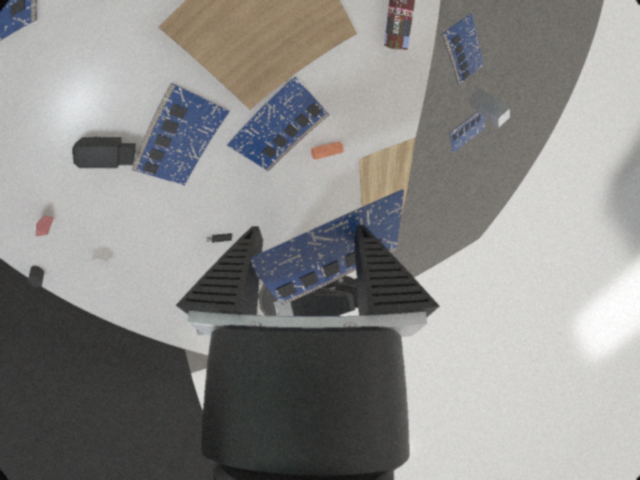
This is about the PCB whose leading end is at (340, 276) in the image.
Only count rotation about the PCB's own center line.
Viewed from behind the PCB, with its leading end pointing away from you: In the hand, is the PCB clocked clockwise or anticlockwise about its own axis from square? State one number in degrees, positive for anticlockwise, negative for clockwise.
24
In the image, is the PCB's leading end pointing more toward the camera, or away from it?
away
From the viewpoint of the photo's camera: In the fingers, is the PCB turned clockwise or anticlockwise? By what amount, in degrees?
24° anticlockwise
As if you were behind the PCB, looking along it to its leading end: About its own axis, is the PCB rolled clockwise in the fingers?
no
